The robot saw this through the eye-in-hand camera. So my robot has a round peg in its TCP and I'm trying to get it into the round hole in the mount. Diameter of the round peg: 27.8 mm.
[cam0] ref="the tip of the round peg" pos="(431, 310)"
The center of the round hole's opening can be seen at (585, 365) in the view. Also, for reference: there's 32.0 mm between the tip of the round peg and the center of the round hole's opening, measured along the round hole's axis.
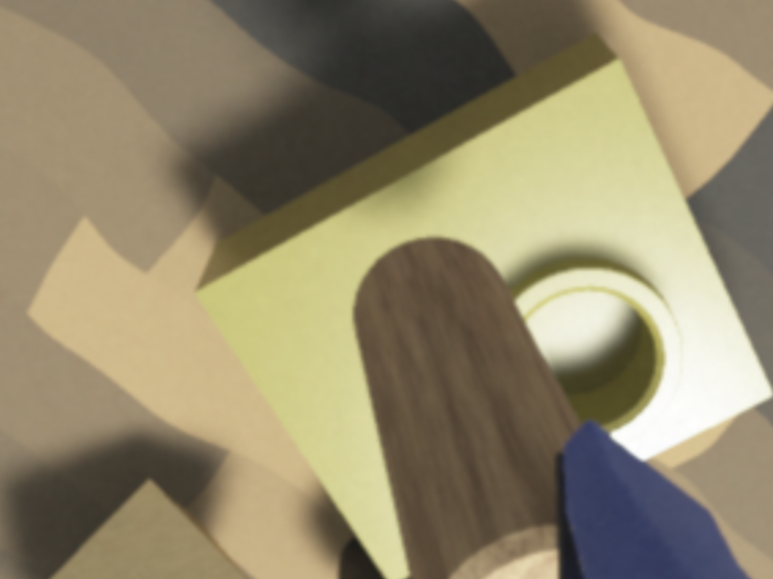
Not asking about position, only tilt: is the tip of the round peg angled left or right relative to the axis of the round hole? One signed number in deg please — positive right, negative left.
-5.7
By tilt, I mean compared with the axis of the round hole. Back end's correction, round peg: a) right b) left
b
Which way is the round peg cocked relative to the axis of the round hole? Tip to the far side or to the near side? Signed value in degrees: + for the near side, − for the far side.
3.0
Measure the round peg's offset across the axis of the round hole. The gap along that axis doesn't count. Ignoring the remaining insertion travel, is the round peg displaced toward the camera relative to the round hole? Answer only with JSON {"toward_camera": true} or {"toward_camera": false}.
{"toward_camera": true}
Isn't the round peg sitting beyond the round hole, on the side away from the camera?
No
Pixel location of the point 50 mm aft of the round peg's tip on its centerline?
(475, 432)
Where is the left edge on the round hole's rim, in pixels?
(514, 380)
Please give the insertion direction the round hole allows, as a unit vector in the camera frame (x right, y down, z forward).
[-0.09, -0.49, 0.87]
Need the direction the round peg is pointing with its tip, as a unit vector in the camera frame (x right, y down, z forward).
[-0.20, -0.51, 0.84]
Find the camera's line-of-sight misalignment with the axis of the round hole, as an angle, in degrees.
22.1 degrees
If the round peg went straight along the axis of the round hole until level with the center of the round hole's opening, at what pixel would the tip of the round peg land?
(427, 257)
